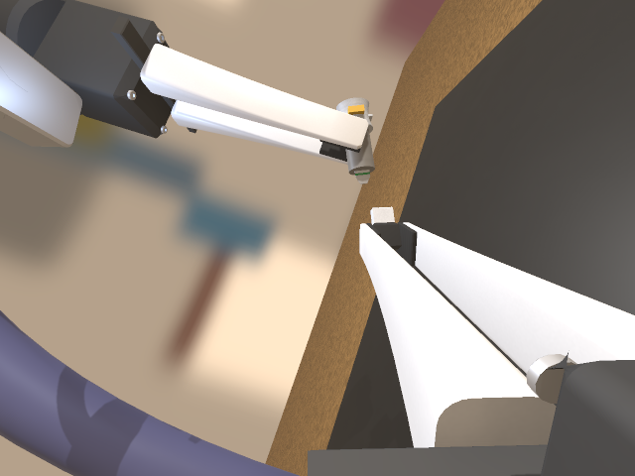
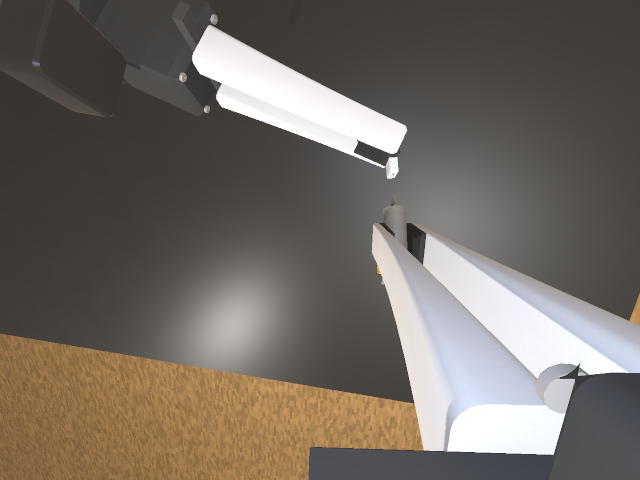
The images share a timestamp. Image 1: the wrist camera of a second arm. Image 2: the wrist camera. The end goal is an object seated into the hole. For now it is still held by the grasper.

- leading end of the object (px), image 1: (363, 183)
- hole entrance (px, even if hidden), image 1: (381, 208)
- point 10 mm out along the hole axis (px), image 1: (379, 191)
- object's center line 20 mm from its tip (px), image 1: (359, 151)
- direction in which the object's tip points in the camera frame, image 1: [0.09, 0.98, -0.20]
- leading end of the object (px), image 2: (393, 195)
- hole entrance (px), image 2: (392, 175)
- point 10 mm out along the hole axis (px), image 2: (393, 191)
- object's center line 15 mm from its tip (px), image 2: (394, 221)
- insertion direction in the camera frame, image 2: [-0.04, -0.99, 0.12]
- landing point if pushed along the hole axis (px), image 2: (391, 170)
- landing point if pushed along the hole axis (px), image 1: (366, 207)

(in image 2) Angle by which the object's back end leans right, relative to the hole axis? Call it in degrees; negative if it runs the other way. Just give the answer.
-2.1

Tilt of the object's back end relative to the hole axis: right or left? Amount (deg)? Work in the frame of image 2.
2.1° left

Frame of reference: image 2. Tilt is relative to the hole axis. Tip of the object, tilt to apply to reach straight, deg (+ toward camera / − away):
2.9°

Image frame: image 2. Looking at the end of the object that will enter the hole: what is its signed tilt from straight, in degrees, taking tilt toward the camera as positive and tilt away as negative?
-2.9°

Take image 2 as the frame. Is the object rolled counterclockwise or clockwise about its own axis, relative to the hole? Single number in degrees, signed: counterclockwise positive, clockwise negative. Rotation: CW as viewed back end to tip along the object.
-4.0

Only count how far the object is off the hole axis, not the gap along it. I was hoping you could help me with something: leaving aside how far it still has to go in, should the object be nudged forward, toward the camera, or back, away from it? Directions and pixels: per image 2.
back

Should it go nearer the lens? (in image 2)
No

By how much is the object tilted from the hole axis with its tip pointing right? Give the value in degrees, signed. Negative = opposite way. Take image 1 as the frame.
1.5

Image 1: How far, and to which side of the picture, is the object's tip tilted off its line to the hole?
1.5° to the right
